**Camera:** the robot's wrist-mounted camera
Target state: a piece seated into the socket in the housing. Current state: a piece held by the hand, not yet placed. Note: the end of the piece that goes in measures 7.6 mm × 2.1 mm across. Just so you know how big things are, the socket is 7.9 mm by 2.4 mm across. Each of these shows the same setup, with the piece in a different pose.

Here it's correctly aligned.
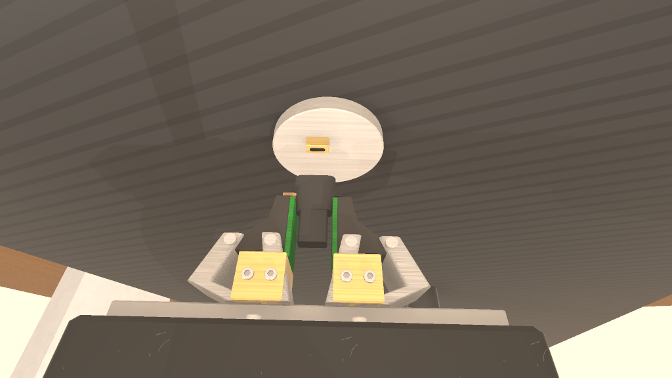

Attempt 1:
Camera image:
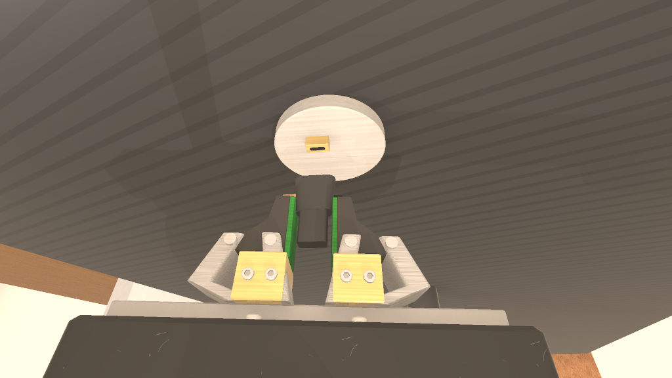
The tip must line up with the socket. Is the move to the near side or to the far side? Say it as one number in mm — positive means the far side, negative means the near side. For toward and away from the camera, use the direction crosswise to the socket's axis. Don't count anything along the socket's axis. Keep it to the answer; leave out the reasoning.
0
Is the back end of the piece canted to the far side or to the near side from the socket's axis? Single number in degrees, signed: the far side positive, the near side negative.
0
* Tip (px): [316, 171]
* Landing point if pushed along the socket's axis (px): [317, 148]
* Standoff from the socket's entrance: 14 mm

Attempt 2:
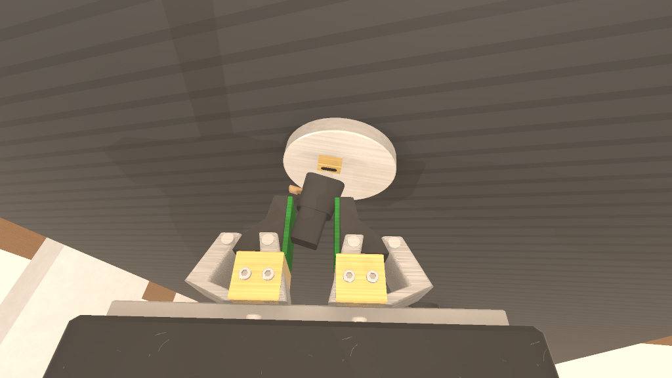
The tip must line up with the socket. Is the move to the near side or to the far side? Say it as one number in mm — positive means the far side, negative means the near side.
3
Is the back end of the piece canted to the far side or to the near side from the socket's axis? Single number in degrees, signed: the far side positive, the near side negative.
1
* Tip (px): [328, 172]
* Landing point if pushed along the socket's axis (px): [329, 165]
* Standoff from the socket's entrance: 4 mm

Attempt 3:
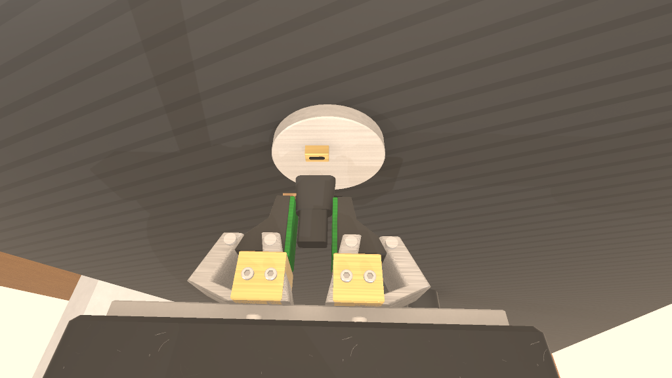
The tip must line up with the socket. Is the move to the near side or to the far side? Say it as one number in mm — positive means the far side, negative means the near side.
0
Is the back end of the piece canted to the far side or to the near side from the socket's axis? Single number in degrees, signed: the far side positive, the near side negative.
0
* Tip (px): [316, 171]
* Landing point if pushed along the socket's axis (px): [316, 158]
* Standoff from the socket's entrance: 8 mm

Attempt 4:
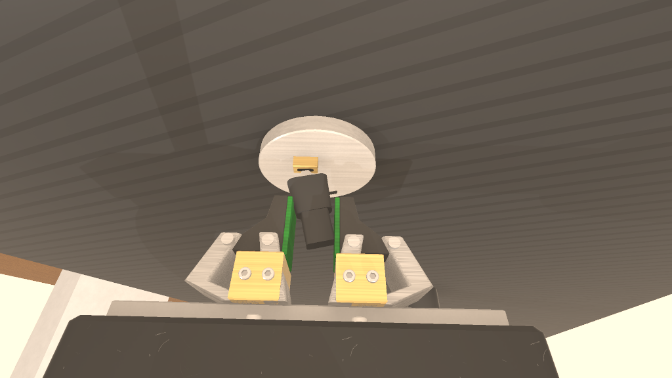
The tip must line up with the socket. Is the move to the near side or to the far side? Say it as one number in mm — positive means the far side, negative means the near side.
0
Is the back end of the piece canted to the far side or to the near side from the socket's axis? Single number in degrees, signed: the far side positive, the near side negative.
-2
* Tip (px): [305, 171]
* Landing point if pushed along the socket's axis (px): [305, 170]
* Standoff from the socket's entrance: 1 mm

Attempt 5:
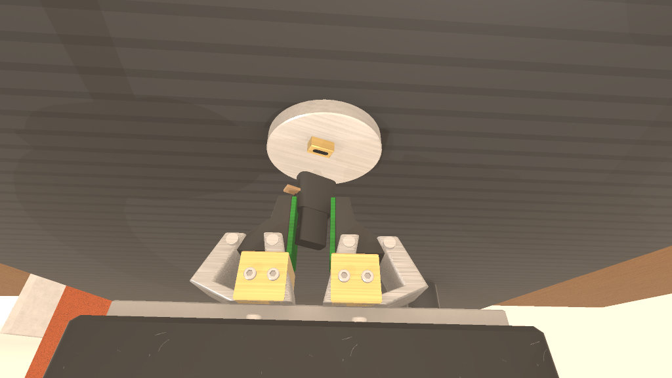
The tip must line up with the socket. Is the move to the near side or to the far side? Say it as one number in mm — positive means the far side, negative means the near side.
-4
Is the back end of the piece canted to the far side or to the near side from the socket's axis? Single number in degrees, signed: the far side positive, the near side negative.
-1
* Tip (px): [317, 170]
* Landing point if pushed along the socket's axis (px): [317, 156]
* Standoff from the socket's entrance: 8 mm

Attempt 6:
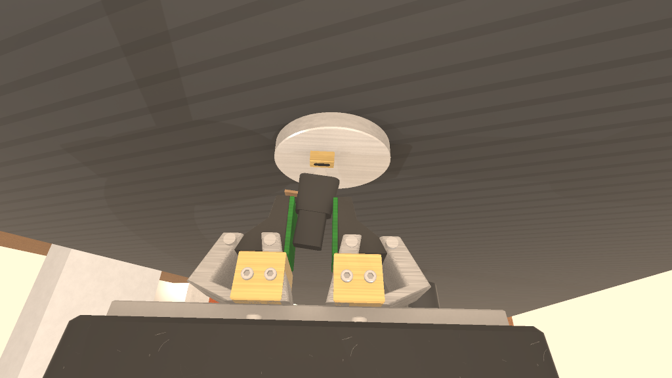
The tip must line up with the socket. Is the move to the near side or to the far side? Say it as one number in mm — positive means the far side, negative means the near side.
2
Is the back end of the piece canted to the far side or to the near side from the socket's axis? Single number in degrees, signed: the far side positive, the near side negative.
1
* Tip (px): [321, 168]
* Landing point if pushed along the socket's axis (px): [321, 162]
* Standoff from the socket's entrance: 4 mm

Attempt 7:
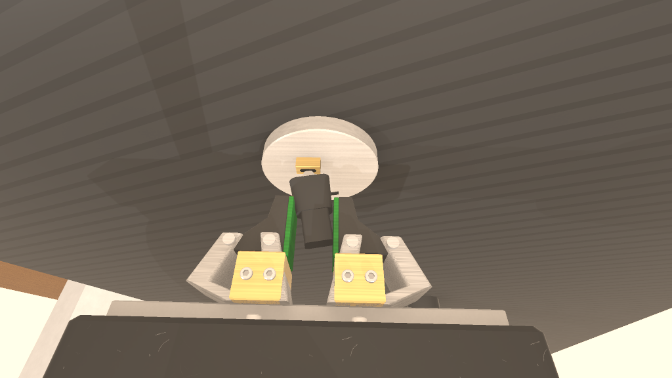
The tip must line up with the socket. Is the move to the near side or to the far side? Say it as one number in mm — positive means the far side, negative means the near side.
0
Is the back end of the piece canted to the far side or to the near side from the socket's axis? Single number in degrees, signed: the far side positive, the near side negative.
-1
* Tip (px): [308, 171]
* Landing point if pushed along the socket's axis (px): [308, 170]
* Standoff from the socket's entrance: 0 mm
